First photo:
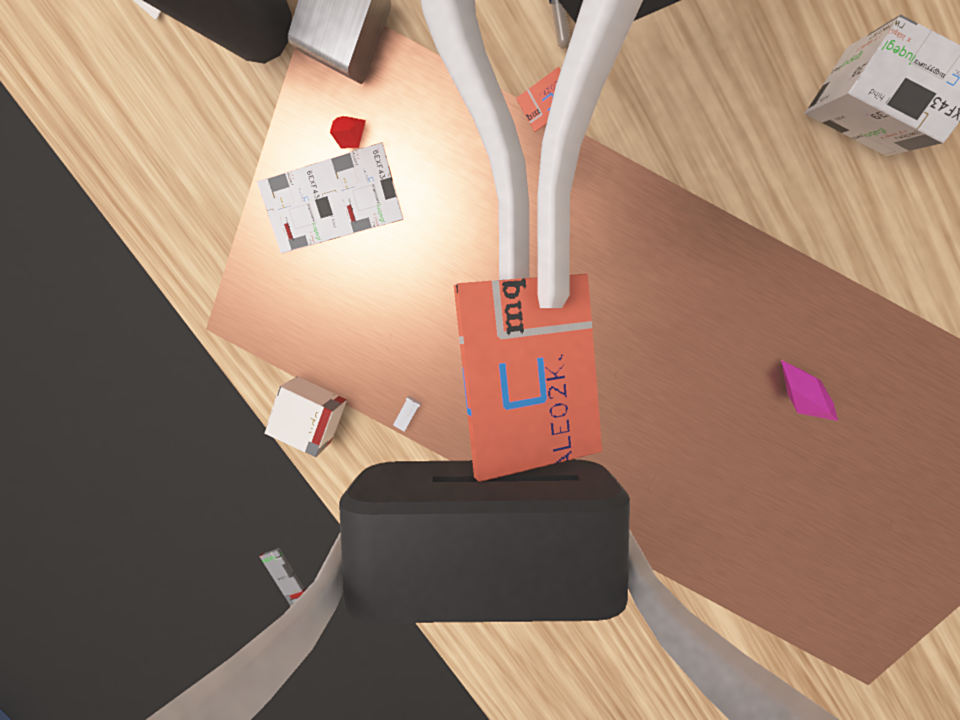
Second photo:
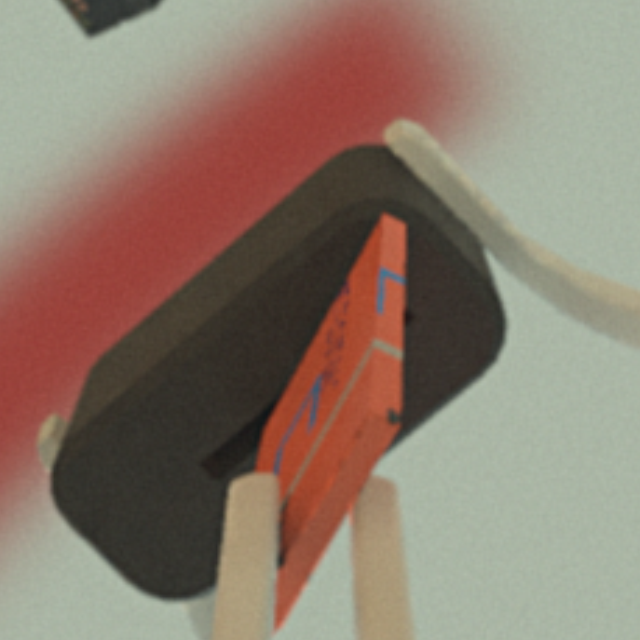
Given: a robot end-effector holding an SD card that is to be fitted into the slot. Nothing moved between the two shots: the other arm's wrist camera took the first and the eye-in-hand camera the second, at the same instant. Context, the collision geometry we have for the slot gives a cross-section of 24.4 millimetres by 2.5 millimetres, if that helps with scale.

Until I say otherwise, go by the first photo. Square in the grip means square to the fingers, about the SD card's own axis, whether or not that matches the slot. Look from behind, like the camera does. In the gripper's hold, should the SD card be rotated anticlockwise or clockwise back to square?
It should be rotated anticlockwise by 26 degrees.

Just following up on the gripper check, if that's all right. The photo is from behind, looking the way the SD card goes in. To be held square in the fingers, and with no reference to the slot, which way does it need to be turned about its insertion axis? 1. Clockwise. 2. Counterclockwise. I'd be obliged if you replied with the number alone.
2

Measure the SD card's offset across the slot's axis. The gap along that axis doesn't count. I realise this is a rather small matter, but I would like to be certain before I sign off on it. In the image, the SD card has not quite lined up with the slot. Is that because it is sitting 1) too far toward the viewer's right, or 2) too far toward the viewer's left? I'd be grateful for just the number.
1

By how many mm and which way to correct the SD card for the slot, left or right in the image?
6.0 mm left

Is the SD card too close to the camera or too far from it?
Too far

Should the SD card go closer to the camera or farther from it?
Closer

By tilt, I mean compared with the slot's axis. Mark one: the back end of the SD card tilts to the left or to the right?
left

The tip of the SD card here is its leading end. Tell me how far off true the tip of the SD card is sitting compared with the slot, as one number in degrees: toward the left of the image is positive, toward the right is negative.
-5°

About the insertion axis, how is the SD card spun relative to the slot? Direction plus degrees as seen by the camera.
CCW 22°

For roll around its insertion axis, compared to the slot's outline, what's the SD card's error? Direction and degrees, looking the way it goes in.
Counterclockwise 22°
